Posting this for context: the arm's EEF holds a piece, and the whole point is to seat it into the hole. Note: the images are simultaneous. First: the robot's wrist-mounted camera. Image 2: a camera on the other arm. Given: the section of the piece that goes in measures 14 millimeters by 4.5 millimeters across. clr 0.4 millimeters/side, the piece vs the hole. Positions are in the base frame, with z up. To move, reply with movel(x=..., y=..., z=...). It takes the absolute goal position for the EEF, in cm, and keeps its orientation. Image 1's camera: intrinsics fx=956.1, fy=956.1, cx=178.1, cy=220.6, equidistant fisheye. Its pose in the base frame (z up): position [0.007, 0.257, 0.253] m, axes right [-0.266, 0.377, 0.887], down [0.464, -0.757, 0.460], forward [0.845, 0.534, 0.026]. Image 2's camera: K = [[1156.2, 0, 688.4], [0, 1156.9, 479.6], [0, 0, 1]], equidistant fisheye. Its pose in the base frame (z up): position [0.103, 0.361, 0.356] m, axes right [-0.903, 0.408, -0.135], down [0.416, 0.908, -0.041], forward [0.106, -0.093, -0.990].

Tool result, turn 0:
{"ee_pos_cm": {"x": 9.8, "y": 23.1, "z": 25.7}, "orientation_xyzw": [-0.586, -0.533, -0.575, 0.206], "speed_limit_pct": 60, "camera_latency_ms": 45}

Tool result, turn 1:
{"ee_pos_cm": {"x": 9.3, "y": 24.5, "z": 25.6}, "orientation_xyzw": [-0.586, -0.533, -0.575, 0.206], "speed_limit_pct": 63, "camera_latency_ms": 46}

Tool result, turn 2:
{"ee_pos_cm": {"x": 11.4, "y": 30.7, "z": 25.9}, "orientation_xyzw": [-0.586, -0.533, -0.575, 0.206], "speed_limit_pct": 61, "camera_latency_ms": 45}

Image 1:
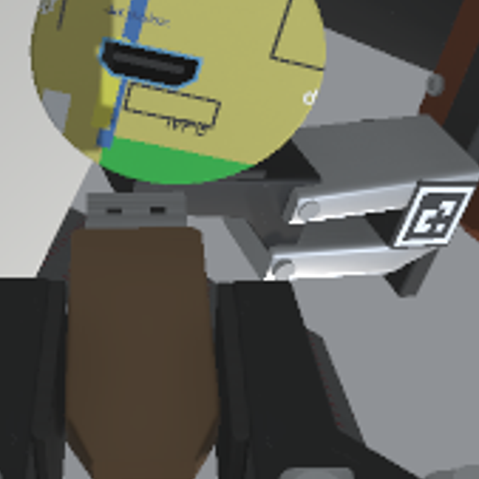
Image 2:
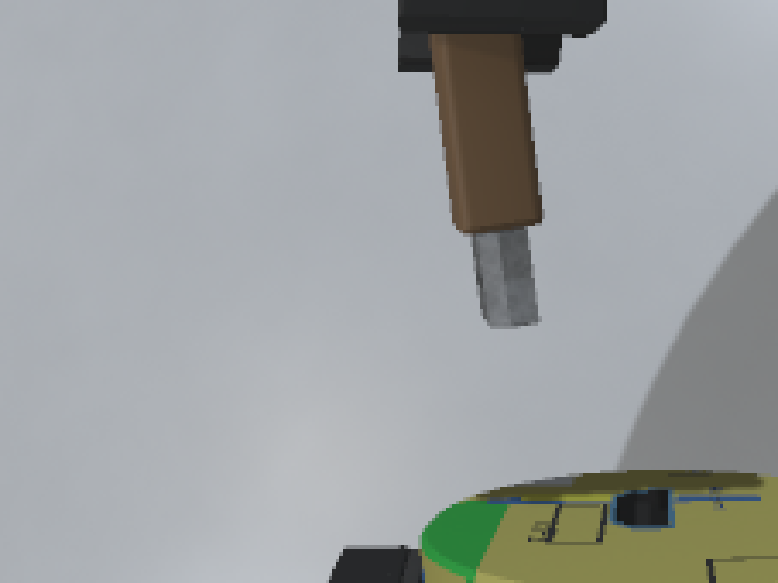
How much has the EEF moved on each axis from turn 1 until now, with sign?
{"x": 2.1, "y": 6.2, "z": 0.3}
